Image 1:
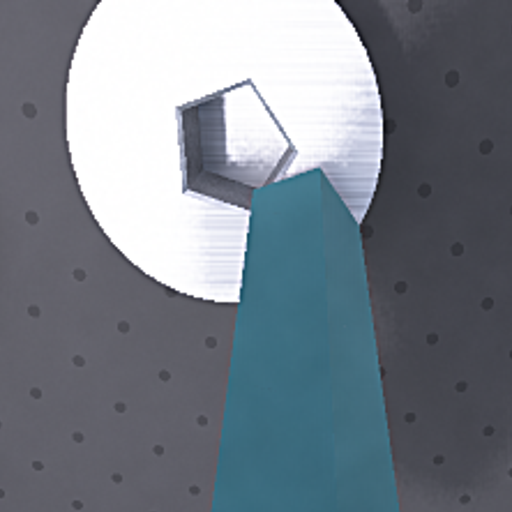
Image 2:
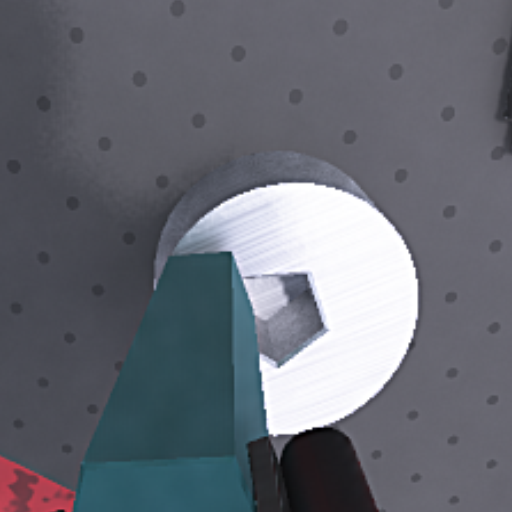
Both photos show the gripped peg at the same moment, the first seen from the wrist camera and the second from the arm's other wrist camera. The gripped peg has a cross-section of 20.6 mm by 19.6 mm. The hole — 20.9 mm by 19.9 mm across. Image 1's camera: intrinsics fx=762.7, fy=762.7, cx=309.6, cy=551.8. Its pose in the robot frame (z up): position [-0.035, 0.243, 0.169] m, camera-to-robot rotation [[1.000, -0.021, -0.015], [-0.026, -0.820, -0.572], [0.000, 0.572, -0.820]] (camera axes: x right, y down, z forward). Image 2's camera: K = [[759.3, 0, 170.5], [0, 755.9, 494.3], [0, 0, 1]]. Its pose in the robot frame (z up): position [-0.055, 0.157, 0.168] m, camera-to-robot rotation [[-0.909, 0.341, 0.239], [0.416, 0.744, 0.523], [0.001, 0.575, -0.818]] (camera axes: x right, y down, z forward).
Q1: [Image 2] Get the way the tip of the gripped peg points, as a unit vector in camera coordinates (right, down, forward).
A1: [0.07, -0.45, 0.89]
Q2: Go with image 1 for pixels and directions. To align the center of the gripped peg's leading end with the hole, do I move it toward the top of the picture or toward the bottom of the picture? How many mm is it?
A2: Up, 11.8 mm
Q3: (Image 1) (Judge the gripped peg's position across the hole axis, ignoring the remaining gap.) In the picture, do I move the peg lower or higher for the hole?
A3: Move it higher in the picture.
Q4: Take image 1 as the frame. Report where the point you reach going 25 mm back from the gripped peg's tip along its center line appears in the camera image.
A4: (301, 283)
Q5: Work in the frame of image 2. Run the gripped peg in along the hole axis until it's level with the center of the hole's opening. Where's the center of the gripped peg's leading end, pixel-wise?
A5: (202, 291)
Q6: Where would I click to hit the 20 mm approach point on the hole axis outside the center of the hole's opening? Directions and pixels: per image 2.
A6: (288, 357)
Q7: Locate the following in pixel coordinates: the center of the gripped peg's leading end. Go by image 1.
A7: (301, 224)
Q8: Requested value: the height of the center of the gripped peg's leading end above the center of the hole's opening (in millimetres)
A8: 3.0 mm
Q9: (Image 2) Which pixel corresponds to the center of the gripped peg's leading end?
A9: (203, 296)
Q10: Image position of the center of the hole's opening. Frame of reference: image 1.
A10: (232, 152)
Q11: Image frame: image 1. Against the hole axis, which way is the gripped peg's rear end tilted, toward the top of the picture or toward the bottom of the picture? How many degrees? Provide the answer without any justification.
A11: Down, 9.1°
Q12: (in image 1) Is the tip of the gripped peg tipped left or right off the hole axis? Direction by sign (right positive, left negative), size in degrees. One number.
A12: -0.5
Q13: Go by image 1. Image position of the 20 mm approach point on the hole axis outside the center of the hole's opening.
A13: (222, 169)
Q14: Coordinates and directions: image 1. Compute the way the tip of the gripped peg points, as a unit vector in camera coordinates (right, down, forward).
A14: [-0.01, -0.69, 0.72]
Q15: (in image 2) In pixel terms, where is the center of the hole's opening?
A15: (276, 318)
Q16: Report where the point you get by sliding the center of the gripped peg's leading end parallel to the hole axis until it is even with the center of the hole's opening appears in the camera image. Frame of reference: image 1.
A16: (301, 221)
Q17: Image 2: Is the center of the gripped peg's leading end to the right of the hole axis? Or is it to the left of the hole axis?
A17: Left
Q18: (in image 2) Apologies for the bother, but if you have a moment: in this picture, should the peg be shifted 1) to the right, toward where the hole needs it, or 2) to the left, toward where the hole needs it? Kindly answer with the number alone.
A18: 1
